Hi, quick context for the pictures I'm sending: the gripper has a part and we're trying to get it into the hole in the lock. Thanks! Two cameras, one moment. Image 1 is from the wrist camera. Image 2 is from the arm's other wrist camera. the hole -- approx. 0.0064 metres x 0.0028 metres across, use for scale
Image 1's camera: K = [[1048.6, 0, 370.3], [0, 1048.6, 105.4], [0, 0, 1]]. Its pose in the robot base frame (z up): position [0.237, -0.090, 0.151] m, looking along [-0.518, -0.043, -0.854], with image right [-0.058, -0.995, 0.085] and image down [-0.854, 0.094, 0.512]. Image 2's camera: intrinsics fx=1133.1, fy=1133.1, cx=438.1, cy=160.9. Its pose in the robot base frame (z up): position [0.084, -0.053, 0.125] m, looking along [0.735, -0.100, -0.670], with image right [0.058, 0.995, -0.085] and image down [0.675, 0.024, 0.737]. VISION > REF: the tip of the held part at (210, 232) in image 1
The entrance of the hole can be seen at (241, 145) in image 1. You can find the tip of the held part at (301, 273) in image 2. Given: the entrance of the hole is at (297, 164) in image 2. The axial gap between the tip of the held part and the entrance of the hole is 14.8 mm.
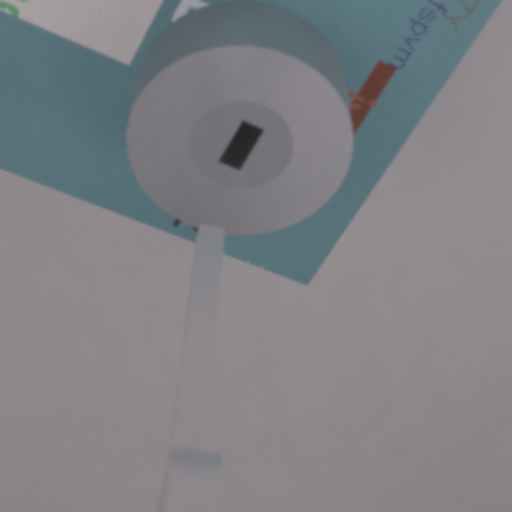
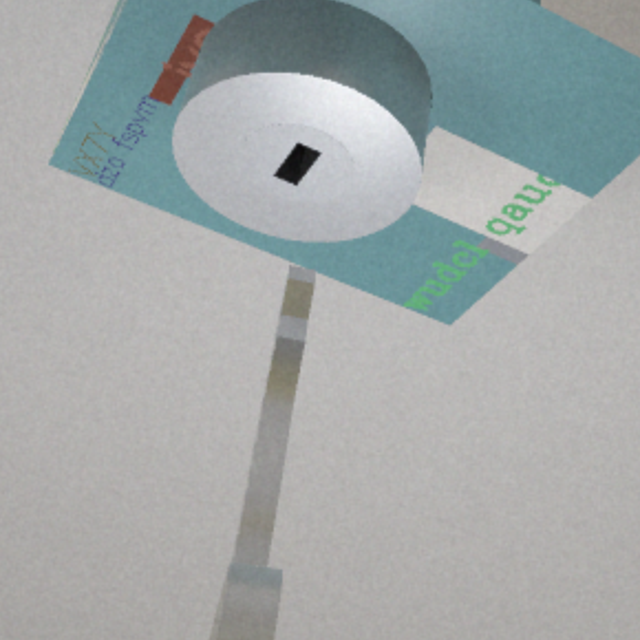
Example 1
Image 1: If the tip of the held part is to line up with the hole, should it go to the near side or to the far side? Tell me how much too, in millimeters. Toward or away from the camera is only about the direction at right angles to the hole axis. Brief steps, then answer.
Image 1: tip at (210, 232), hole at (241, 145)
Image 2: tip at (301, 273), hole at (297, 164)
Let g be the gap along the axis, d the offset away from image 1's camera, and s the offset to the right in image 1
s ≈ -2.9 mm
In image 1 it looks 9.1 mm out along the axis: 0.54 g + 0.84 d + 0.02 s = 9.1
In image 2 it looks 10.0 mm out along the axis: 0.76 g - 0.65 d + 0.08 s = 10.0
Solving: g = 14.7 mm, d = 1.5 mm
=> 1.5 mm to the near side

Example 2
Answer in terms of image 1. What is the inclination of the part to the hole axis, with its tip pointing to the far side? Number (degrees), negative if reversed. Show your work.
If it were straight, the part would be seen about 38° from end-on
It's seen about 42° from end-on
Its rear end leans 42 - 38 = 4° to the far side, so its tip points to the near side
=> -4

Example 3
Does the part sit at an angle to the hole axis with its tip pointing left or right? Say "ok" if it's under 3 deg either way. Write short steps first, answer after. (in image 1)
Tip at (210, 232)
30 mm back along its center line: (181, 482)
If it were straight, that would be at (192, 463)
The difference has a component of 10.7 px left
At about 12.6 px/mm, that's 10.7 / 12.6 = 0.8 mm
Its rear end leans asin(0.8 / 30) = 2° that way, so its tip points right
=> ok

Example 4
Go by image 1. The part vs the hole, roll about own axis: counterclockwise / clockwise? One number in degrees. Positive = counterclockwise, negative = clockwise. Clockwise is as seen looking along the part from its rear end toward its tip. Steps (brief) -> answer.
Across its tip, its midline runs from (197, 230) to (222, 234)
Matched to the hole, that would run from (198, 228) to (221, 236)
So it's rolled about 16° counterclockwise
=> 16
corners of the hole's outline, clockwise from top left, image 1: (242, 119), (264, 129), (239, 170), (218, 161)
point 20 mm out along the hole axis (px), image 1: (237, 254)
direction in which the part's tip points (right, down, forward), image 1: [-0.05, -0.58, 0.81]
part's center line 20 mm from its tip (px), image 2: (268, 459)
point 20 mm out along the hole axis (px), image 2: (260, 324)
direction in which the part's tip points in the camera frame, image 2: [0.05, -0.69, 0.73]
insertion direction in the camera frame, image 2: [0.09, -0.74, 0.67]
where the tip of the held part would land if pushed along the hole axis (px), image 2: (325, 159)
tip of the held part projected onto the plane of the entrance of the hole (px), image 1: (215, 154)
